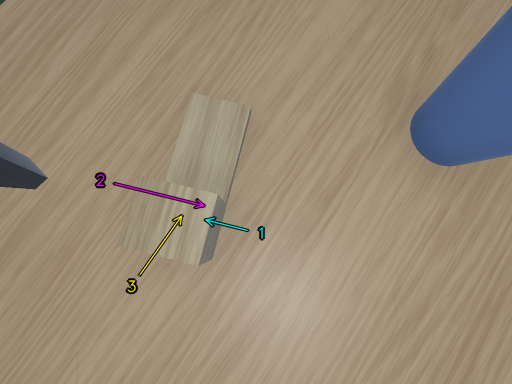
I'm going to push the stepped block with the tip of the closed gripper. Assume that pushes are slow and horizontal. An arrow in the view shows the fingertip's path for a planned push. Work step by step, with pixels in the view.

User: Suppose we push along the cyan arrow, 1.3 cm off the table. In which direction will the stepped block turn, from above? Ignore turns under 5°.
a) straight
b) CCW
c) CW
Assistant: Center of mass: [188, 200]
Path: [247, 230] to [205, 220]
Looking along the push, its line passes 1.0 cm left of the center of mass.
Pushing on the left turns it clockwise.
Answer: c
